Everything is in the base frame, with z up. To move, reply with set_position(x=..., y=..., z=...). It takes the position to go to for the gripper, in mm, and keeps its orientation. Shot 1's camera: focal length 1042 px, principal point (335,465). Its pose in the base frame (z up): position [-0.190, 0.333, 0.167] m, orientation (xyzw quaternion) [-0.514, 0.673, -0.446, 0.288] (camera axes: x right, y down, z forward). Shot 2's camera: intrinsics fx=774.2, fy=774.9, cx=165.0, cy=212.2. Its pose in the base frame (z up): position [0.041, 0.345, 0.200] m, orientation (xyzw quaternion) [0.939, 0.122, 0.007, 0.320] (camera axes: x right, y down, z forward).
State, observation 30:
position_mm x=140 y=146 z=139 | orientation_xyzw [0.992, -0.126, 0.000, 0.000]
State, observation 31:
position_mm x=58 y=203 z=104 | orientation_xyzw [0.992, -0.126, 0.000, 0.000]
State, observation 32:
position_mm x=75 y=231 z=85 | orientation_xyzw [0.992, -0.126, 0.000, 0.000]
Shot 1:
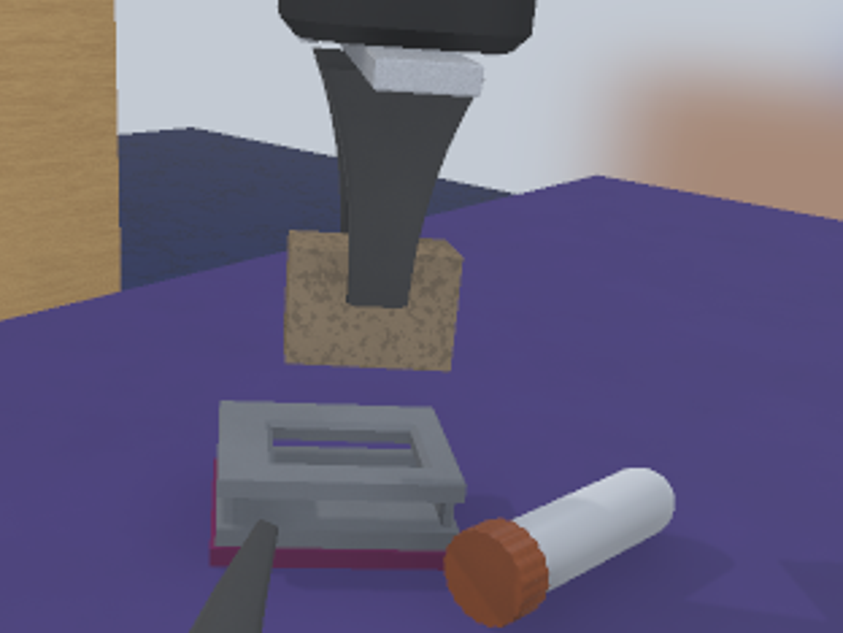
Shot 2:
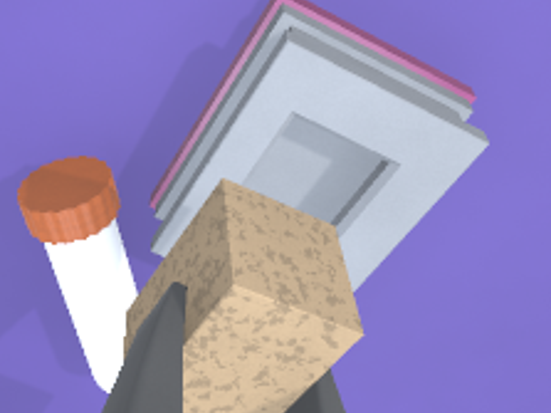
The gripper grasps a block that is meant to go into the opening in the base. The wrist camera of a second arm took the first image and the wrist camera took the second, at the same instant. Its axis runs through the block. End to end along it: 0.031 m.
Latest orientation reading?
[0.992, -0.126, 0.000, 0.000]

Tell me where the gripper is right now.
x=75 y=231 z=85

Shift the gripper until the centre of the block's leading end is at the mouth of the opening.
set_position(x=96, y=226, z=47)
